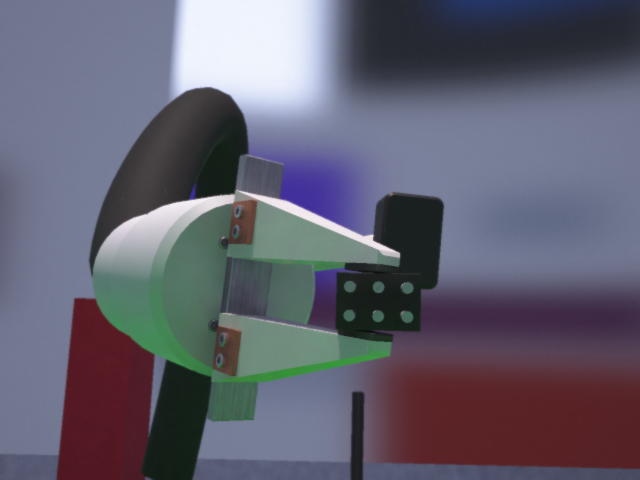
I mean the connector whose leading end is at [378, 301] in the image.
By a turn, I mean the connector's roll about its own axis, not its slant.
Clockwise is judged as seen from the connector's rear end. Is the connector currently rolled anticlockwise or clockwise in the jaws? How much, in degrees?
5° clockwise
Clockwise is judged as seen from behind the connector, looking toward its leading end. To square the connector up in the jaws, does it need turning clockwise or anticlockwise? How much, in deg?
5° anticlockwise
